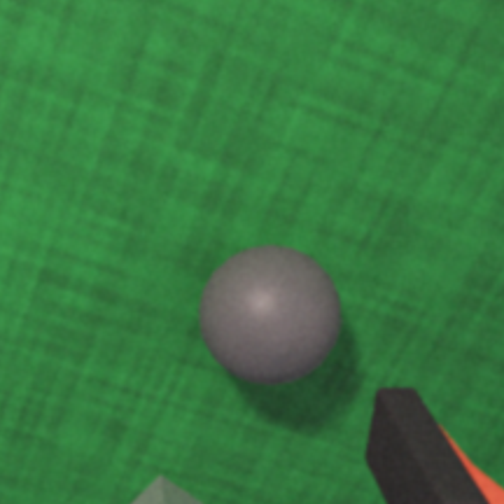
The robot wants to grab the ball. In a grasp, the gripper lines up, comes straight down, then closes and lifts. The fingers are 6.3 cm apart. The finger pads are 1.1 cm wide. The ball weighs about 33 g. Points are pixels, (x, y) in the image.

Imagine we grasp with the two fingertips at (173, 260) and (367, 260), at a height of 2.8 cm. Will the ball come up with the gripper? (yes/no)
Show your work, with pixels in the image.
Way in: clear.
The fingers overlap it by 1.3 cm from their tips.
They meet a corner or a slope.
That's too steep for friction to hold.
Answer: no
